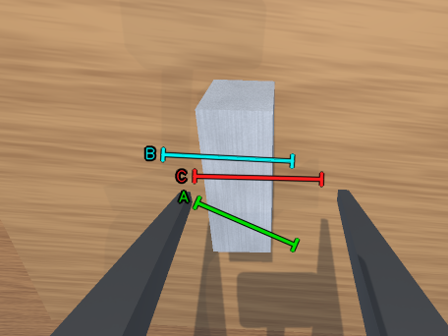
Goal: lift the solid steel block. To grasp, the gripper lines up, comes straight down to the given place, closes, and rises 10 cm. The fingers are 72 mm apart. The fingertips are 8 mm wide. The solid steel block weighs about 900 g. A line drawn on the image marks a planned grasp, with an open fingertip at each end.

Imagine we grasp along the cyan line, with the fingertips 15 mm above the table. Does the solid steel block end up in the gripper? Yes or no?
Yes
